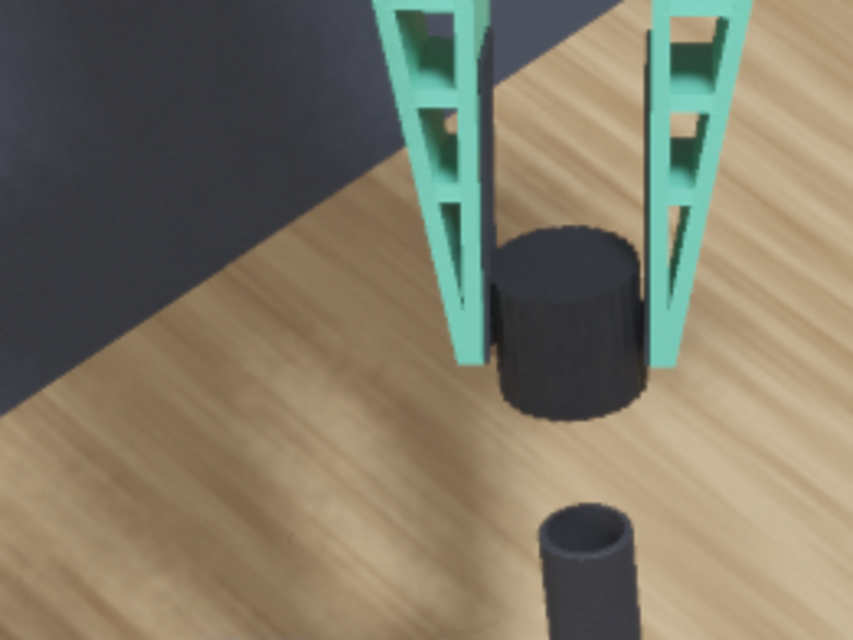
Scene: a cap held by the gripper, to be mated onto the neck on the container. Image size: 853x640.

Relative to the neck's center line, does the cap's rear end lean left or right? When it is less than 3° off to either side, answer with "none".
none
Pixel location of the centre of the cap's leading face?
(574, 382)
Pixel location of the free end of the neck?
(585, 529)
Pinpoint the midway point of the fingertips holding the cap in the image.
(568, 342)
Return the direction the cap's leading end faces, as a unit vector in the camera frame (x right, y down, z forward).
[0.03, 0.76, 0.65]
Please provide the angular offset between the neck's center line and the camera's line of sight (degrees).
55
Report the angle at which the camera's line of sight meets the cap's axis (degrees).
58
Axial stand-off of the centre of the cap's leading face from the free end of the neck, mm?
22.2 mm
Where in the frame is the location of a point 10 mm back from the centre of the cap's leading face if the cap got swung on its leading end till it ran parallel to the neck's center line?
(567, 310)
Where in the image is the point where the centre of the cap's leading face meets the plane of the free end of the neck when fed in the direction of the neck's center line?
(588, 531)
